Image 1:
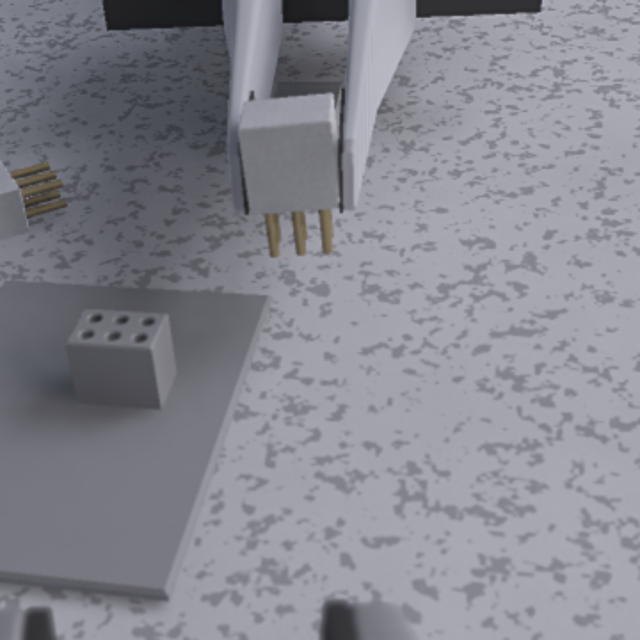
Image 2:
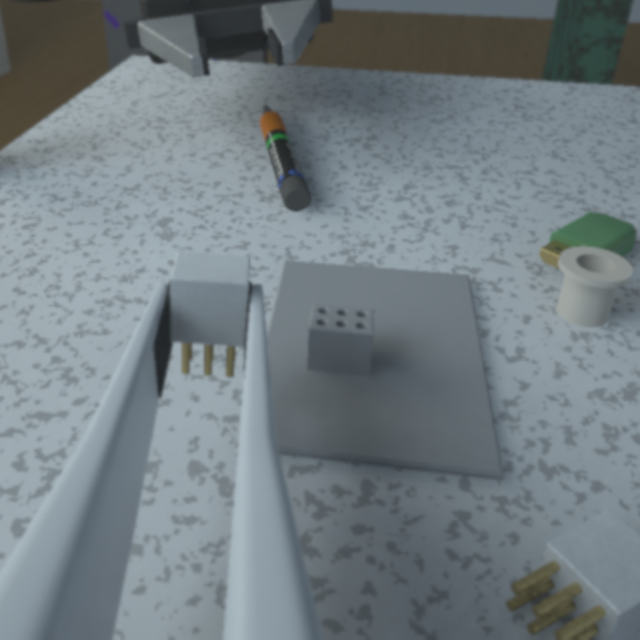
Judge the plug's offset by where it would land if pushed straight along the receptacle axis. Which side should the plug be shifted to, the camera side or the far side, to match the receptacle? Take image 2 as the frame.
The far side, 23.2 mm.

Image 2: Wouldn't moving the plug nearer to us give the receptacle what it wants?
No

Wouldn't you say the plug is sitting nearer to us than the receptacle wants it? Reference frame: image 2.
Yes

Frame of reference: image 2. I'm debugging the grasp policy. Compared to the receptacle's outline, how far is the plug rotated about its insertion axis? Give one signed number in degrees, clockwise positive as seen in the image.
-7°

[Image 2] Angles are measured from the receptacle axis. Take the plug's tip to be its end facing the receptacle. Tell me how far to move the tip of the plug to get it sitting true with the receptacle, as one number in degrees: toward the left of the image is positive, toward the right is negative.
-4°

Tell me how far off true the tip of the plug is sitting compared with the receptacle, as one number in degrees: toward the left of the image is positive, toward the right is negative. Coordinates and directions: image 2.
4°

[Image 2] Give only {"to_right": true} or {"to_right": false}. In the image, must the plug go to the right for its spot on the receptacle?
{"to_right": true}

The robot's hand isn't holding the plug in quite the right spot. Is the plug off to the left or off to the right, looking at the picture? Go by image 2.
It's off to the left.

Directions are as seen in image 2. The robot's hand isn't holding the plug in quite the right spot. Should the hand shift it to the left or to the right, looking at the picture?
It should shift it to the right.
